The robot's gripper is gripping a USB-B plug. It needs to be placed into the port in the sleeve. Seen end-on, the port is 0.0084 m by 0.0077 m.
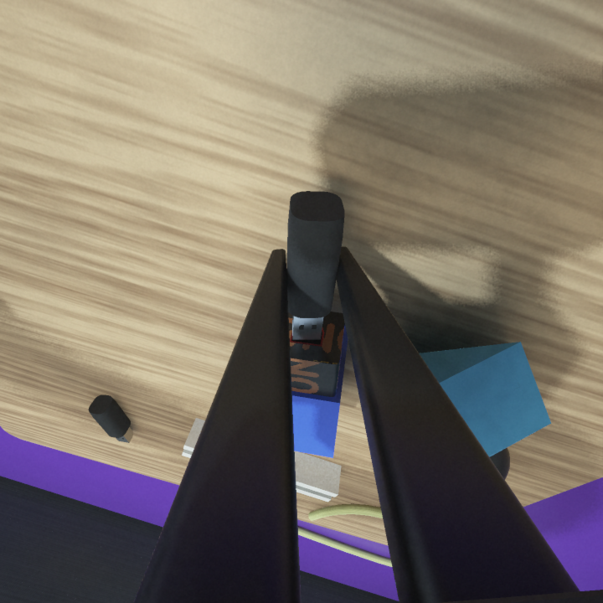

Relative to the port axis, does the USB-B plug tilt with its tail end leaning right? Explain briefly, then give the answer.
Tip at (305, 330)
30 mm back along its center line: (313, 248)
If it were straight, that would be at (305, 246)
The difference has a component of 7.5 px right
At about 4.24 px/mm, that's 7.5 / 4.24 = 1.8 mm
Its tail end leans asin(1.8 / 30) = 3° that way, so its tip points left
Final answer: Yes

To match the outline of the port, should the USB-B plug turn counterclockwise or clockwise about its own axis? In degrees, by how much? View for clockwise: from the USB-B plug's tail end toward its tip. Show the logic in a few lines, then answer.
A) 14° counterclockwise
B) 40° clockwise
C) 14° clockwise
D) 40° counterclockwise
Across its tip, its midline runs from (292, 330) to (319, 330)
Matched to the port, that would run from (292, 328) to (319, 332)
So it's rolled about 14° counterclockwise
Final answer: C

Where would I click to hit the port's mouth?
(308, 332)

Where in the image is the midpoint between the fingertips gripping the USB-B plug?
(309, 255)

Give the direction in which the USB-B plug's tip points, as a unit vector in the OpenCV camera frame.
[-0.05, 0.71, 0.71]

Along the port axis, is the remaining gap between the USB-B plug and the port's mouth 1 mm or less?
Yes

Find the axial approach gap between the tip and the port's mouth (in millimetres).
0.4 mm

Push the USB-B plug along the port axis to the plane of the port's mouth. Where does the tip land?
(305, 331)
